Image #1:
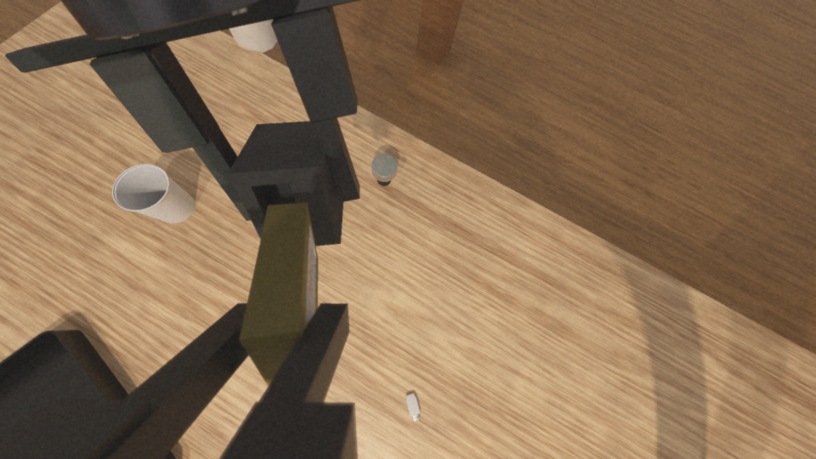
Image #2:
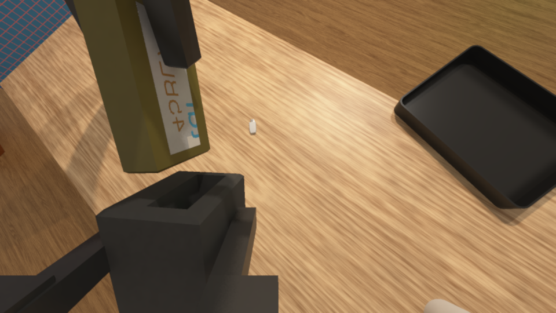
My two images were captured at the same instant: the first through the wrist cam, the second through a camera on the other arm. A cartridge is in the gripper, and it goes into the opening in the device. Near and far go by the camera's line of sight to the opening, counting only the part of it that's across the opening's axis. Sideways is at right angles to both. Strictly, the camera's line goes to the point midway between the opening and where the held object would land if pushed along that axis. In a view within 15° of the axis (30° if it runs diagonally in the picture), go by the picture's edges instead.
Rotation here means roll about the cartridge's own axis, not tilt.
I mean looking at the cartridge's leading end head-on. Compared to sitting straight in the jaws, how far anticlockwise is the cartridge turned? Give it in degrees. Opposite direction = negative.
5
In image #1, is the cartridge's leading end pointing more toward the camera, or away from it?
away
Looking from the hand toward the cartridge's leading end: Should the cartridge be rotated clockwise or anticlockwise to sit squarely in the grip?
anticlockwise
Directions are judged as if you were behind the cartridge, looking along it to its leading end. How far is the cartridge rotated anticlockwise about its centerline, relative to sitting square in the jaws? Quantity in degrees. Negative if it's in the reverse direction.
-5
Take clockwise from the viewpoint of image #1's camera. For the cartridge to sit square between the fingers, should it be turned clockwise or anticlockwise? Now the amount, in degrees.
5° anticlockwise
